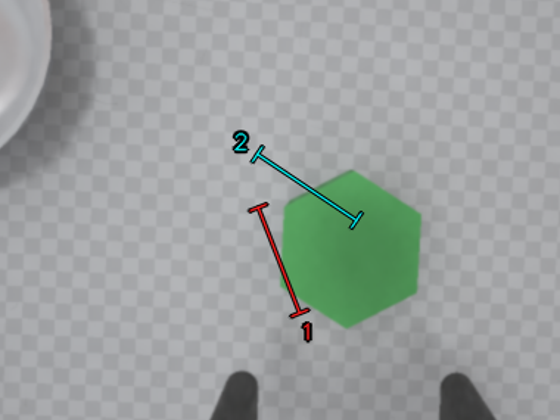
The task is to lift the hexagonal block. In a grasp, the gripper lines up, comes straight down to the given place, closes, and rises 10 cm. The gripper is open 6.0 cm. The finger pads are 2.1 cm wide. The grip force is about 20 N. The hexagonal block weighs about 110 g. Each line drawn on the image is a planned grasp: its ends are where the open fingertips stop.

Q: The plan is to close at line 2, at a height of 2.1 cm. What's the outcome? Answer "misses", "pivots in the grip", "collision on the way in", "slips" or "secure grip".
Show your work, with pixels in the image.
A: Open fingertips: (257, 154) and (356, 220)
Way in: a finger hits the hexagonal block at (356, 246).
Answer: collision on the way in
